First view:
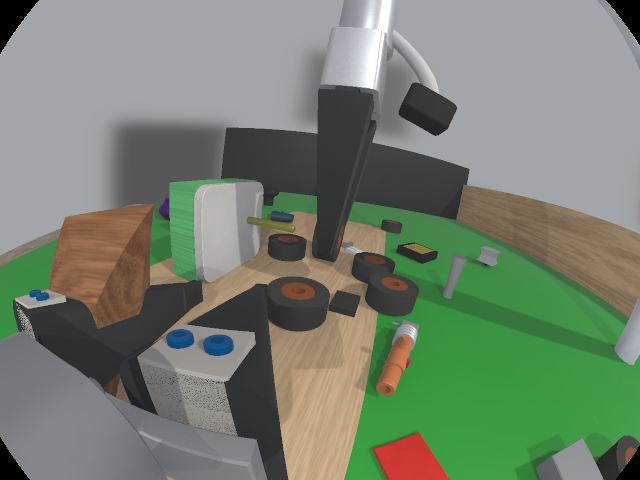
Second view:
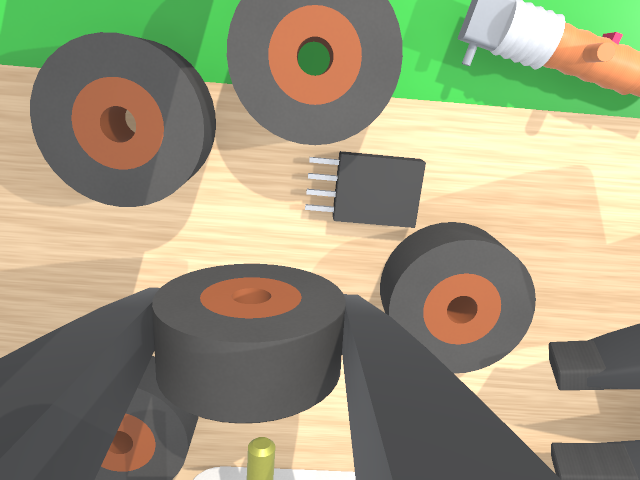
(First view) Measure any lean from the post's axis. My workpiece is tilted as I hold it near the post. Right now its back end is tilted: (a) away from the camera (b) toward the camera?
a
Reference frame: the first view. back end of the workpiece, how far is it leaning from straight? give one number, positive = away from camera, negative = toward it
+2°
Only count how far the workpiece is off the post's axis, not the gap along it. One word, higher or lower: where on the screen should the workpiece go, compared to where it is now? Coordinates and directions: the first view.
lower
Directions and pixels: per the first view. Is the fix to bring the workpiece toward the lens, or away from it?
Toward the lens, 3.7 mm.
